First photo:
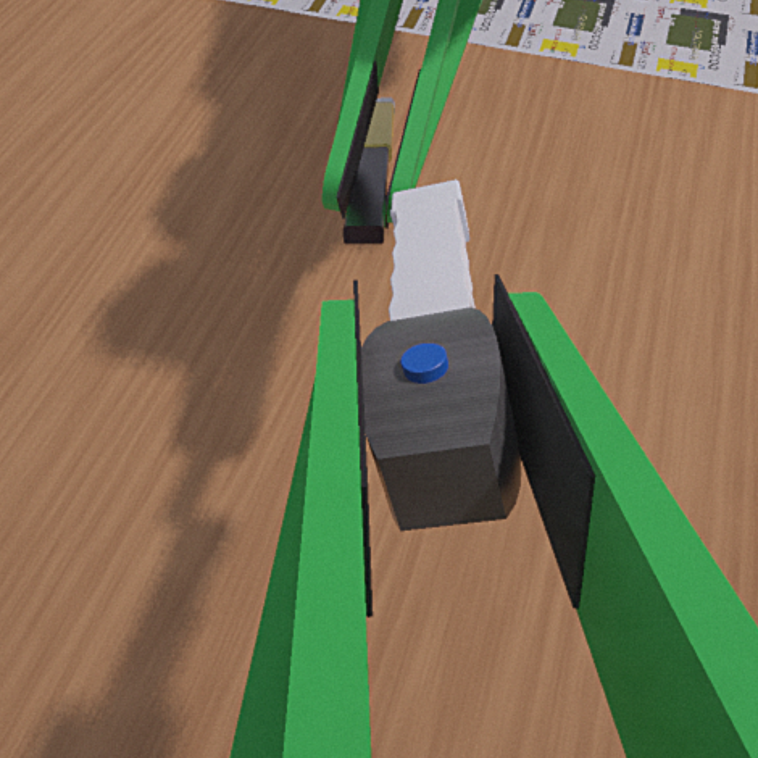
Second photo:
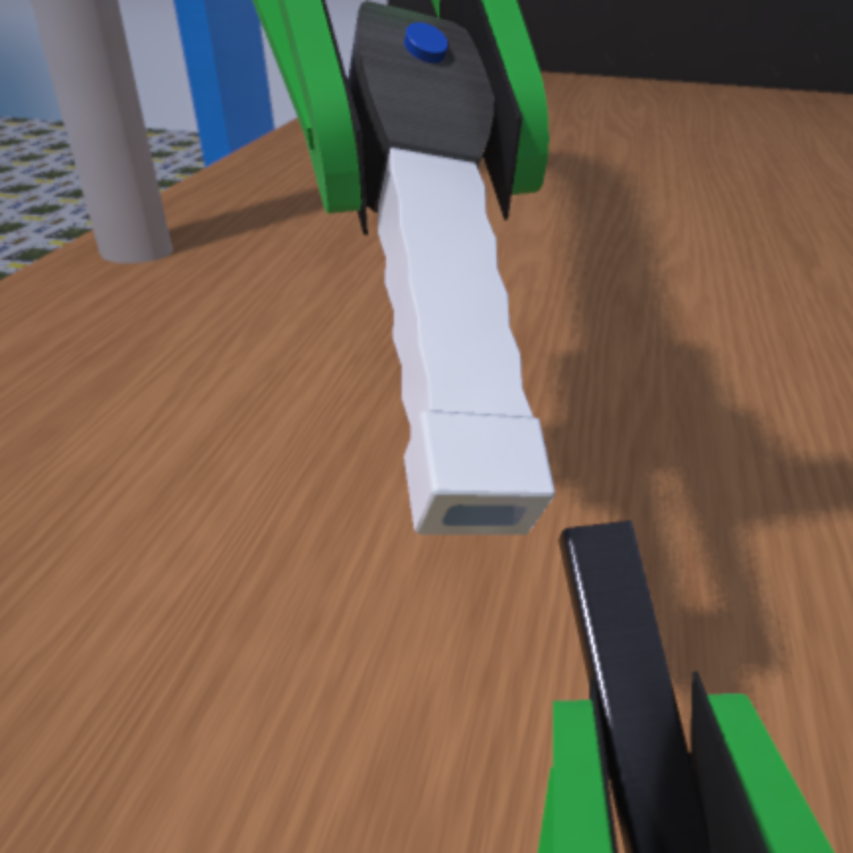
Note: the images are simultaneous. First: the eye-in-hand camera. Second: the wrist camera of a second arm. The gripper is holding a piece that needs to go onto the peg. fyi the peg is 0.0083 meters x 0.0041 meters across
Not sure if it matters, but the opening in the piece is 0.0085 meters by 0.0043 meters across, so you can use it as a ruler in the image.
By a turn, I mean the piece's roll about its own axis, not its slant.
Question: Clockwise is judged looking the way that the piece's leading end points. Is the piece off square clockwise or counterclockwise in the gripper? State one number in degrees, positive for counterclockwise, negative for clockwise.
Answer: +13
